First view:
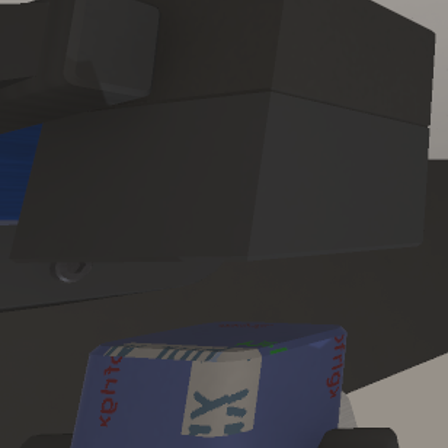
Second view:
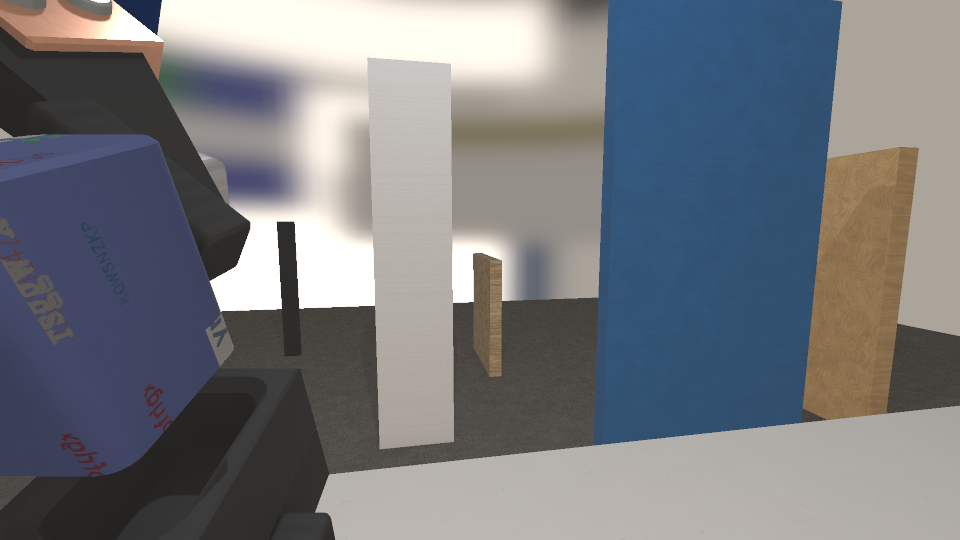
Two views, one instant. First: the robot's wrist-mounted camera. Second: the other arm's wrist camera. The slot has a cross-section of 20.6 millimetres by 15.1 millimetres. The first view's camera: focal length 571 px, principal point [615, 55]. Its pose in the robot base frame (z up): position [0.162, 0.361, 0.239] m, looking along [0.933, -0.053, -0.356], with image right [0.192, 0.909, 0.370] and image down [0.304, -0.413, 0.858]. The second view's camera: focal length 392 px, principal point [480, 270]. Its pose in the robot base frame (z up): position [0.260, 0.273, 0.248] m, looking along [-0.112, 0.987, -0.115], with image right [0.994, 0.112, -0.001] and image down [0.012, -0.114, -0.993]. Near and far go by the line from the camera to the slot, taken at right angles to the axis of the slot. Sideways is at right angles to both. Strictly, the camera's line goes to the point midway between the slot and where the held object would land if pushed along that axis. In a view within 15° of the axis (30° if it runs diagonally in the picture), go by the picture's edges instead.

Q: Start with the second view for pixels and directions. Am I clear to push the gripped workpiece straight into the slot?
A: Yes. It's lined up and straight, so push it straight in.
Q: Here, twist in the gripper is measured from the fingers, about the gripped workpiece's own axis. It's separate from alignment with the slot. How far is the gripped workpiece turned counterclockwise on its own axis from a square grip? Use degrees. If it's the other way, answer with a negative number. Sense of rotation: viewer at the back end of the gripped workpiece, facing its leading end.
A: 17
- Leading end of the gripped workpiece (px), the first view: [227, 334]
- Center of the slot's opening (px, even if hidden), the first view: [238, 253]
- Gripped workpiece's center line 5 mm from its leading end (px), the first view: [219, 390]
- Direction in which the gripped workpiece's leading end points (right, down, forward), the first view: [-0.03, -0.96, 0.27]
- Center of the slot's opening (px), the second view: [159, 445]
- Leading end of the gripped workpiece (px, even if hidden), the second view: [134, 399]
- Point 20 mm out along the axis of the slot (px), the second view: [82, 308]
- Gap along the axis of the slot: 7.7 mm
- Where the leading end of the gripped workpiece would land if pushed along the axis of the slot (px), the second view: [160, 444]
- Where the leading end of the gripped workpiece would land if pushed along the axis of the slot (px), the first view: [239, 253]
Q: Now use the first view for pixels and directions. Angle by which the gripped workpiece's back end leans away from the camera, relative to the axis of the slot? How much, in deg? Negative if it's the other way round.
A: 0
